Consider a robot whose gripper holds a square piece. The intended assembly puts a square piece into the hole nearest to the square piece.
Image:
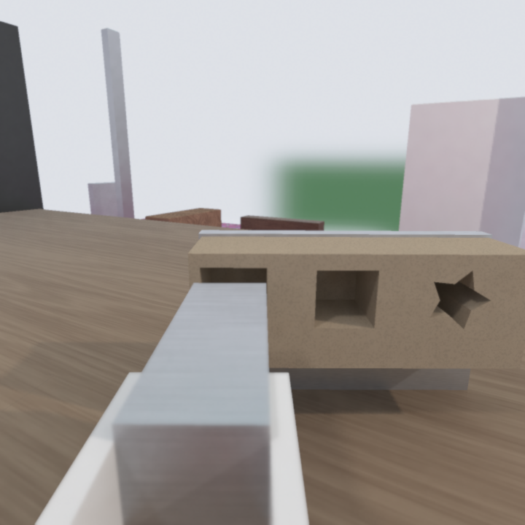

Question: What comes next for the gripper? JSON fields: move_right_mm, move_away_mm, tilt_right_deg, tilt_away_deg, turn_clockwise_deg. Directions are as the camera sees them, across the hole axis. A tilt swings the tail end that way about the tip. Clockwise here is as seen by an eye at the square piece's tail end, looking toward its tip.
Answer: {"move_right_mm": 0.1, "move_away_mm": 0.4, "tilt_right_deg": 0, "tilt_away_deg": 0, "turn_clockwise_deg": 0}
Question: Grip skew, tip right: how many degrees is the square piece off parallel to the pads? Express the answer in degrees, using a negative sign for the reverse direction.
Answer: 0
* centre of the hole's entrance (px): (234, 299)
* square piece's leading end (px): (230, 316)
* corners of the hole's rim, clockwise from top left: (199, 267), (267, 267), (266, 330), (202, 329)
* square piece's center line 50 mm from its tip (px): (216, 385)
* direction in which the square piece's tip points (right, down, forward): [0.00, -0.25, 0.97]
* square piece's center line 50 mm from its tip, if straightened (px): (216, 385)
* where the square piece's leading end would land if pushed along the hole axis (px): (234, 298)
